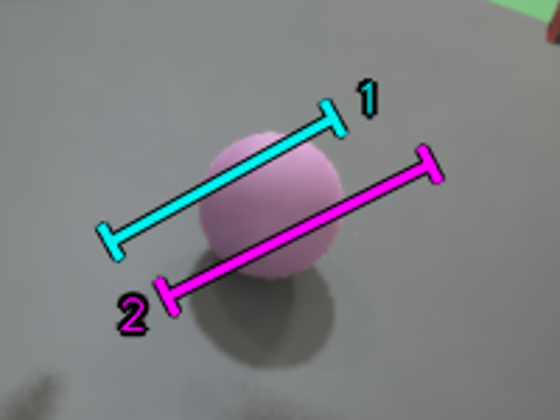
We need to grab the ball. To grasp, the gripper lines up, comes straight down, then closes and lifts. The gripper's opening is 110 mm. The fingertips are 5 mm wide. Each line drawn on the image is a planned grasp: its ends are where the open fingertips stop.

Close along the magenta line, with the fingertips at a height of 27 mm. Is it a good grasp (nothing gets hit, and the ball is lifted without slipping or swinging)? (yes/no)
no
